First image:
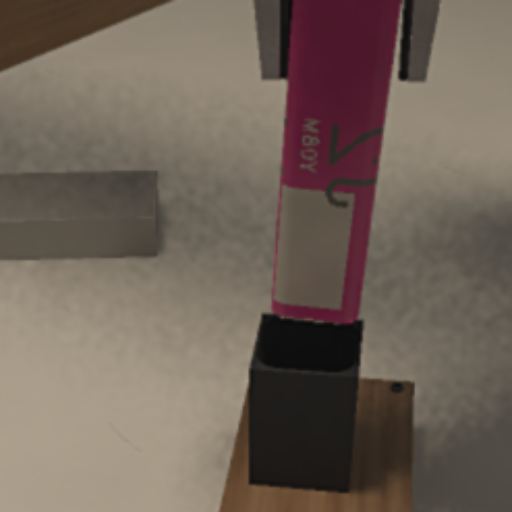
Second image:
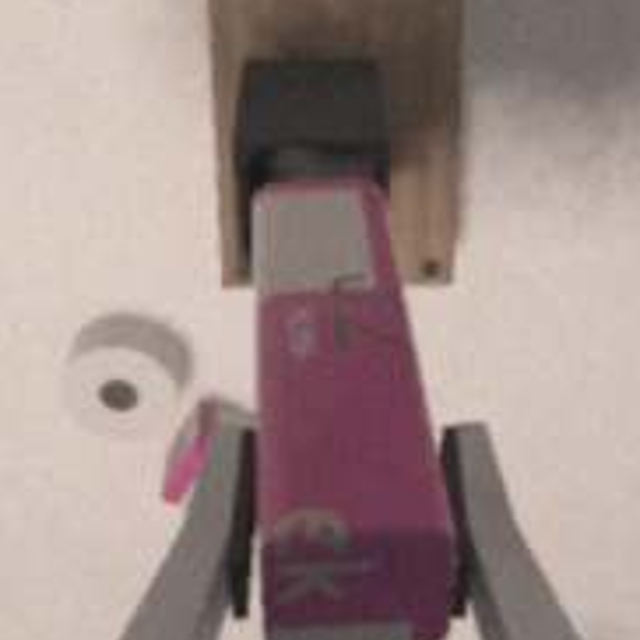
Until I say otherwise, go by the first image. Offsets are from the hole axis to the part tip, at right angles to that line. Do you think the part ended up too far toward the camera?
No

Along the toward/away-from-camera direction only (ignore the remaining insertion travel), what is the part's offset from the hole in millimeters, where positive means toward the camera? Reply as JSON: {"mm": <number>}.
{"mm": -1.7}

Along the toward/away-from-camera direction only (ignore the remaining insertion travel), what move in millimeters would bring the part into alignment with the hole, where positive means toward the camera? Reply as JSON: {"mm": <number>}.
{"mm": 1.7}

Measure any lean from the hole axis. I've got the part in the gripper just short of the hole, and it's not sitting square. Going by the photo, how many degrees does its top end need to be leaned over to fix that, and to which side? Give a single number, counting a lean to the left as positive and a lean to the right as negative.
3°

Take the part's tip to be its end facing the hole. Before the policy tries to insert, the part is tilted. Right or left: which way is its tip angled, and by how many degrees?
Left, 3 degrees

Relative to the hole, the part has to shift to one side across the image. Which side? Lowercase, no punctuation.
left
